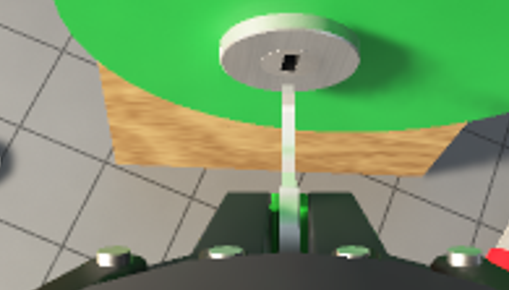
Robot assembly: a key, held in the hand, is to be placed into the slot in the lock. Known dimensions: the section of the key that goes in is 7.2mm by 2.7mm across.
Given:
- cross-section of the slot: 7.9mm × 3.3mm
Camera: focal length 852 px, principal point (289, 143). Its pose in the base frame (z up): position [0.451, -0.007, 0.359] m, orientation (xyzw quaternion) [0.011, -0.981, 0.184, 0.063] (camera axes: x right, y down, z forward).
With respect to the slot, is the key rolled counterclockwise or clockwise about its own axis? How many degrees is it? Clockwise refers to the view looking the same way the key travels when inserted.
Can't tell exactly from this view: somewhere between 14° clockwise and 22° counterclockwise. I'd look again from closer, or from another side.
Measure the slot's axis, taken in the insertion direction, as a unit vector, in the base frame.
[0.00, -1.00, 0.00]
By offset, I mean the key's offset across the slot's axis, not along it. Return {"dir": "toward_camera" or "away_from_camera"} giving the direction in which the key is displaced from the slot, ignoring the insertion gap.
{"dir": "toward_camera"}
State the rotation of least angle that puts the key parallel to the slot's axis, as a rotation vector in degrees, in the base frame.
[-2, 0, 0]
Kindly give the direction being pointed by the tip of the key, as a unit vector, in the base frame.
[0.01, -1.00, -0.03]
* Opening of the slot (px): (290, 63)
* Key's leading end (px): (287, 87)
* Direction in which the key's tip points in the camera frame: [-0.01, -0.92, 0.39]
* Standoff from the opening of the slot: 7.1 mm
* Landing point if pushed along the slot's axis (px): (287, 57)
